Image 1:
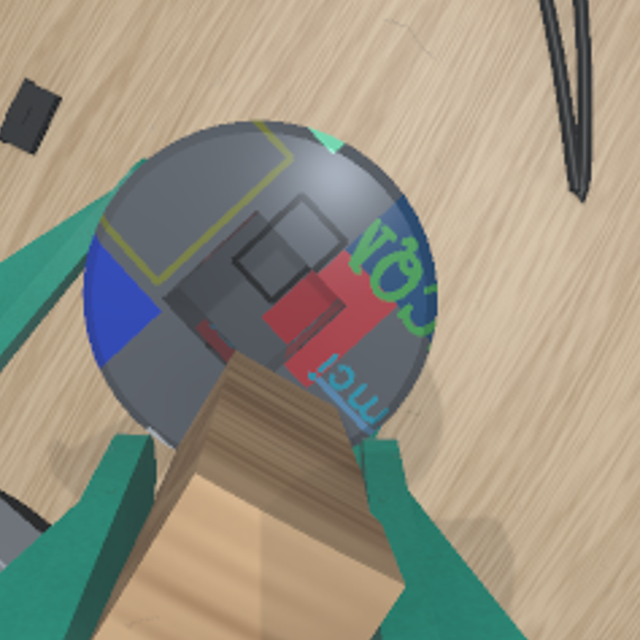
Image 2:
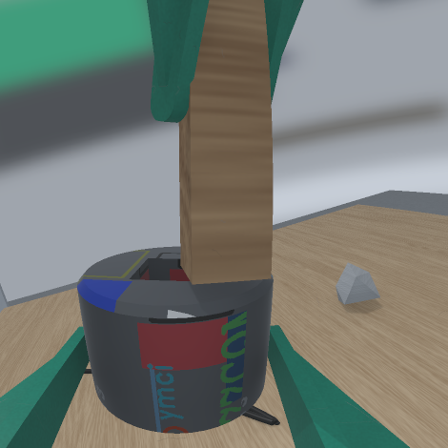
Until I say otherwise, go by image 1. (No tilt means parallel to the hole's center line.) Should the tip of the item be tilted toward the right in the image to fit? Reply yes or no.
yes
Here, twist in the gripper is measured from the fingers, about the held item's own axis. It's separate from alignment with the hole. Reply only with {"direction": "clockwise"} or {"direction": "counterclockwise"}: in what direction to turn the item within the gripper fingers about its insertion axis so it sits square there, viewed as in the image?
{"direction": "counterclockwise"}
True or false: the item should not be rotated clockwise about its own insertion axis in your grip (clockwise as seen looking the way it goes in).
True
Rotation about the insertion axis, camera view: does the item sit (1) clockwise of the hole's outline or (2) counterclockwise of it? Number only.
2
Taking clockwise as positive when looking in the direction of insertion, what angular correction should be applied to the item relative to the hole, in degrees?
17°
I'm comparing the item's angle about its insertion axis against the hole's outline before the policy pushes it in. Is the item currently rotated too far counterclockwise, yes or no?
Yes.
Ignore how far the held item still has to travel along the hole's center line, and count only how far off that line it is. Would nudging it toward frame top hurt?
No
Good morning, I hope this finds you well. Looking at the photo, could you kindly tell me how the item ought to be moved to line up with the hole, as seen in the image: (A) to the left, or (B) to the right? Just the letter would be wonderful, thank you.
A
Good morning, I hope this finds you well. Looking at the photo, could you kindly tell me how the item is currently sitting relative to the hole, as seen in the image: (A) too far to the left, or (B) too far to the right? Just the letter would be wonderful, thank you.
B
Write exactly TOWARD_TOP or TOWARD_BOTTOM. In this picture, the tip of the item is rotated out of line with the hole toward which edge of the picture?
TOWARD_BOTTOM
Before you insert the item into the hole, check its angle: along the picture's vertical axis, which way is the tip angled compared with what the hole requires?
Down
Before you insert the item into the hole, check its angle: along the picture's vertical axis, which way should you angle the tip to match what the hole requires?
Up
